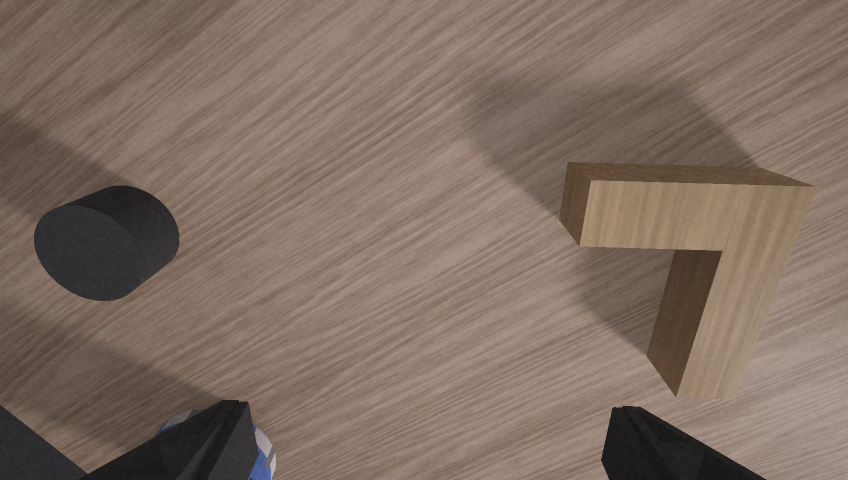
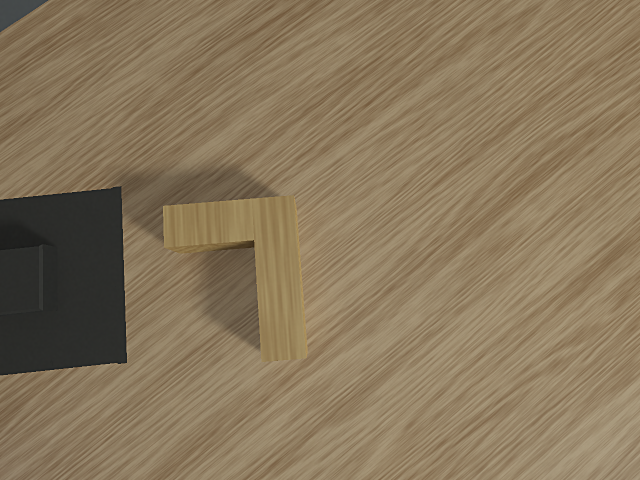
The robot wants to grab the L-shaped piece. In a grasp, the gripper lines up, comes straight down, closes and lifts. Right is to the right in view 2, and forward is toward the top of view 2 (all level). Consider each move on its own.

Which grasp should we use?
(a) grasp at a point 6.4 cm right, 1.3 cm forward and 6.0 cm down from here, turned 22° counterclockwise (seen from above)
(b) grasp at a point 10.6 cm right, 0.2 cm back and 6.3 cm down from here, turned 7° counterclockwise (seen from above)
(b)
